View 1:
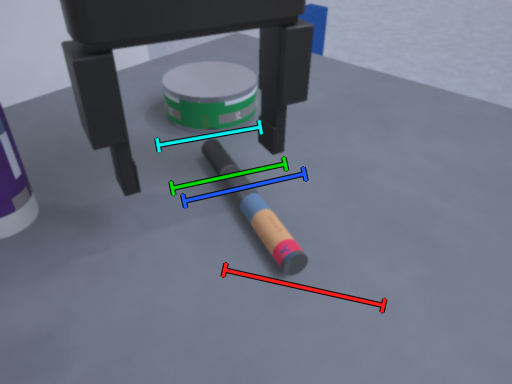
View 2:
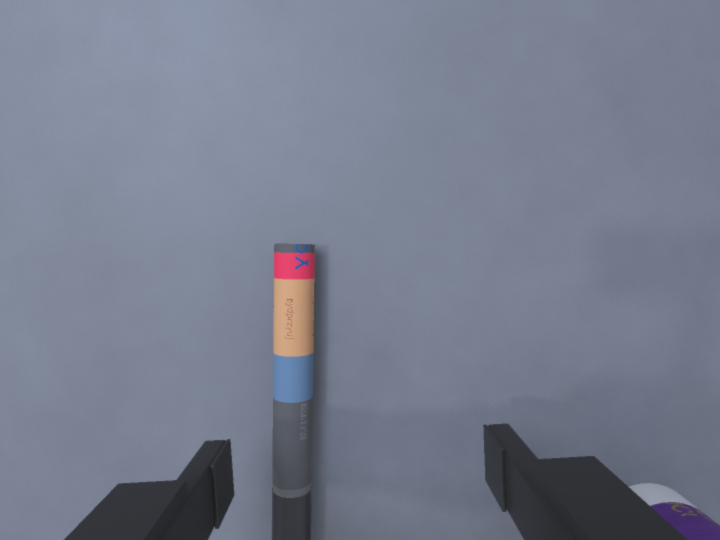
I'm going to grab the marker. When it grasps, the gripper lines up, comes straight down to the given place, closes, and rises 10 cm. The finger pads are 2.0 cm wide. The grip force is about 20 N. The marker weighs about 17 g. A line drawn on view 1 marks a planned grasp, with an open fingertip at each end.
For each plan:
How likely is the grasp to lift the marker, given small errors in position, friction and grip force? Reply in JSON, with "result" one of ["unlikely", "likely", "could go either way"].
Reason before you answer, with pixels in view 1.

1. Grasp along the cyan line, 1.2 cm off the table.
Open fingertips: (158, 145) and (260, 127)
Way in: clear.
Between the pads: nothing. They close 0.3 cm to the side of it.
Answer: {"result": "unlikely"}
